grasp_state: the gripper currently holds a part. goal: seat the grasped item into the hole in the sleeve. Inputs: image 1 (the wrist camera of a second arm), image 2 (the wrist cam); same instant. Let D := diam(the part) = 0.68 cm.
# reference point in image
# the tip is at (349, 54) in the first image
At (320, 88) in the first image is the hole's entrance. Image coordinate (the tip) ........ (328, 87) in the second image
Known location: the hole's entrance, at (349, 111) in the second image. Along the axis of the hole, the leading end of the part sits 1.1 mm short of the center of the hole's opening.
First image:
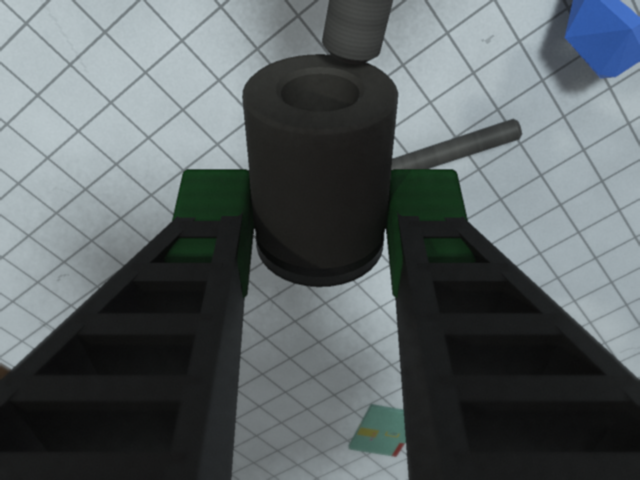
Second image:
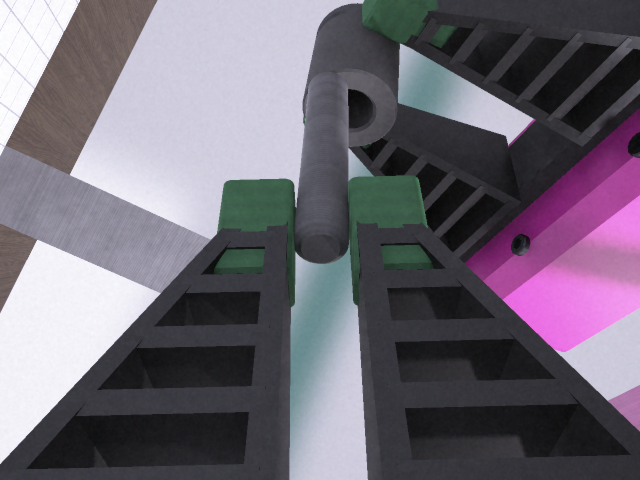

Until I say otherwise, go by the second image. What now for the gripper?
Swing the part's rear end 3 deg to the left and 9 deg away from the viewer, pivoting on its tip. Shift the part 4 mm to the right and 5 mm away from the viewer. Then slide it straight in.
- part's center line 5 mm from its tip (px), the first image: (358, 11)
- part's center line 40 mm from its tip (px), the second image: (321, 238)
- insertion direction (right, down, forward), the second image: [0.11, -0.75, 0.66]
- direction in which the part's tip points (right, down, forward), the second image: [0.03, -0.65, 0.76]
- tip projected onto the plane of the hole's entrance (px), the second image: (328, 83)
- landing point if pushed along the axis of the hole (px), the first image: (349, 63)
